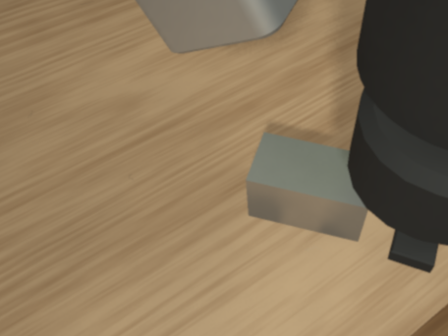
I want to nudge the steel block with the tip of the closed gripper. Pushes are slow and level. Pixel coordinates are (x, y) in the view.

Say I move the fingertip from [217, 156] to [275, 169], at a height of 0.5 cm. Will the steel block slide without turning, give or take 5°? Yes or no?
No
